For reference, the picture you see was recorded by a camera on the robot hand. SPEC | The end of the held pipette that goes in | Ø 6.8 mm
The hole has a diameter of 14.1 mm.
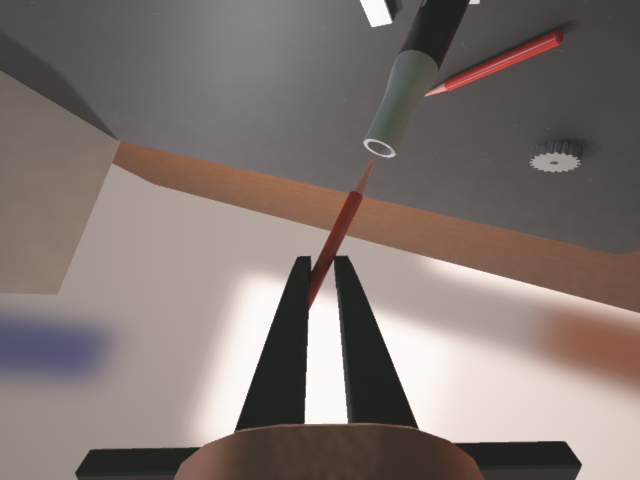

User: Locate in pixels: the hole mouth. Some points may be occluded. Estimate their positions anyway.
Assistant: [379, 148]
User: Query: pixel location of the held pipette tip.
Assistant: [374, 158]
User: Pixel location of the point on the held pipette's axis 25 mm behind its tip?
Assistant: [355, 196]
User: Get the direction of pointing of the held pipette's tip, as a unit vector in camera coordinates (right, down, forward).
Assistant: [0.43, -0.90, 0.09]
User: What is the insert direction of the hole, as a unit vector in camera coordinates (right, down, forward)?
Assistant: [0.42, -0.91, 0.05]
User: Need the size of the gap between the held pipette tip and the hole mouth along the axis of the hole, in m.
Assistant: 0.001
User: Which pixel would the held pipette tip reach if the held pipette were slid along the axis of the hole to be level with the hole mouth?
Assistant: [375, 155]
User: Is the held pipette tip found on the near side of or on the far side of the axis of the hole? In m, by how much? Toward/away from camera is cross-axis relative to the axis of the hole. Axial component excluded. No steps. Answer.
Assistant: 0.012 m to the far side
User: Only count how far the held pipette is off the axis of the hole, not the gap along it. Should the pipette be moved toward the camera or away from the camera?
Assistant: toward the camera
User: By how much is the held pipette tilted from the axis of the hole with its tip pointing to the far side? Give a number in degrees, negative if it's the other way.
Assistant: 2
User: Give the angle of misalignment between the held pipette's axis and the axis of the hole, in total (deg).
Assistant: 3
